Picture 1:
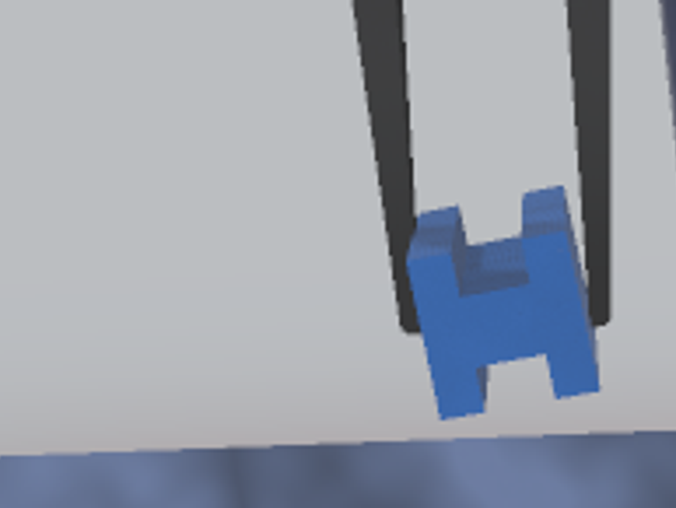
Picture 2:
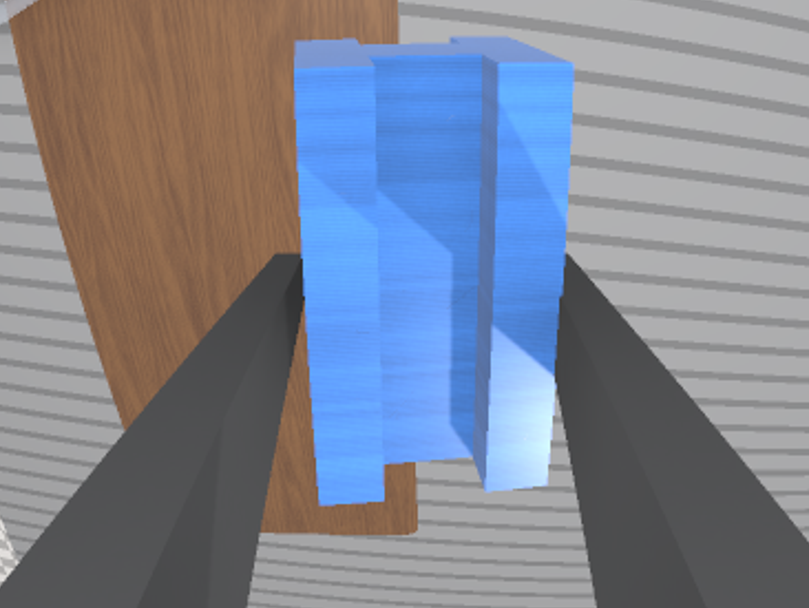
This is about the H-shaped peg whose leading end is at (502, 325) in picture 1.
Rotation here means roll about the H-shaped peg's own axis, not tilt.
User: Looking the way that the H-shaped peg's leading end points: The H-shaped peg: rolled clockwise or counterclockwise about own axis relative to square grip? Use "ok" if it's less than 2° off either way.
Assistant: clockwise
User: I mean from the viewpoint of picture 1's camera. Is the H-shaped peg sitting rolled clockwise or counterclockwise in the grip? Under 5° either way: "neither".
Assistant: counterclockwise
